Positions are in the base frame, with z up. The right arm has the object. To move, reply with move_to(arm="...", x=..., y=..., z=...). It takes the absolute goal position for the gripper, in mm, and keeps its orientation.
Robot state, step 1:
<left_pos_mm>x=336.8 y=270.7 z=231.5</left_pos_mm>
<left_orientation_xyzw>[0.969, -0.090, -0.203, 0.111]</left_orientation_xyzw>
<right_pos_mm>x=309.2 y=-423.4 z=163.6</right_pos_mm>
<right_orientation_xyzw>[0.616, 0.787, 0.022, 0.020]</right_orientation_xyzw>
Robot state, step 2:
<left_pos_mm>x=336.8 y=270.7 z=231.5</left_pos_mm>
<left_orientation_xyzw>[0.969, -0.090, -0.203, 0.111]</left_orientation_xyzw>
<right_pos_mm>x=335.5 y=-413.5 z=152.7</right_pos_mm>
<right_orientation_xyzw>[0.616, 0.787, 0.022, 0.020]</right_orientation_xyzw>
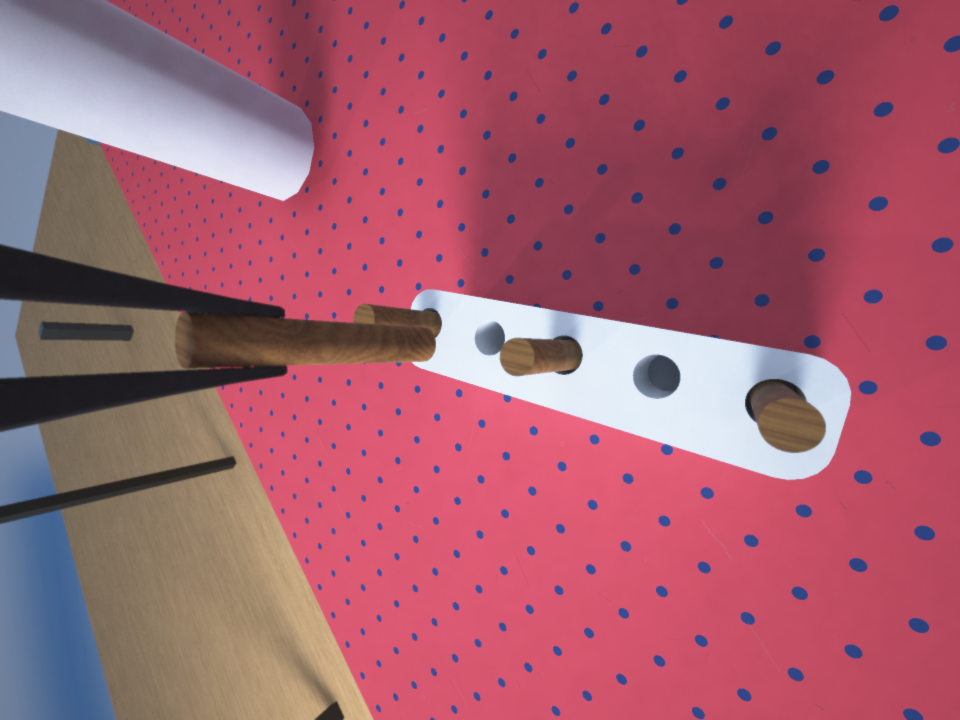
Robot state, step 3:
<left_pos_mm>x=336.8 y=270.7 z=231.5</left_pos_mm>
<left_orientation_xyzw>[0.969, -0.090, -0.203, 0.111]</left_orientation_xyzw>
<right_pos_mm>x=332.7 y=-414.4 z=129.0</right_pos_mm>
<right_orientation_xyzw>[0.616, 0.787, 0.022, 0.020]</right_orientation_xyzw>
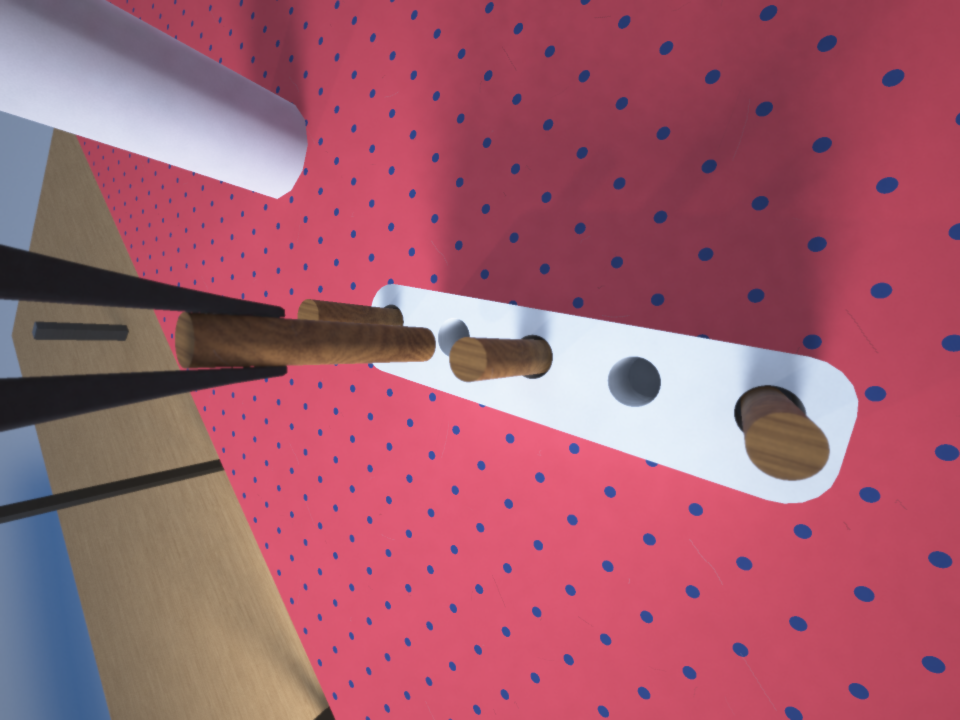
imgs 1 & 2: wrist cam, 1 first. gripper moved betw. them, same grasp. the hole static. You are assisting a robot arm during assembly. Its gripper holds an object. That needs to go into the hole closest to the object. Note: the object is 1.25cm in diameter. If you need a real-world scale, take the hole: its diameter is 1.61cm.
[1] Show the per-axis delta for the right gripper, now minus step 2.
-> x=-2.8 y=-0.9 z=-23.7

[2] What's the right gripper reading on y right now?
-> -414.4 mm

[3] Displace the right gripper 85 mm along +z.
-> move_to(arm="right", x=332.7, y=-414.4, z=214.0)
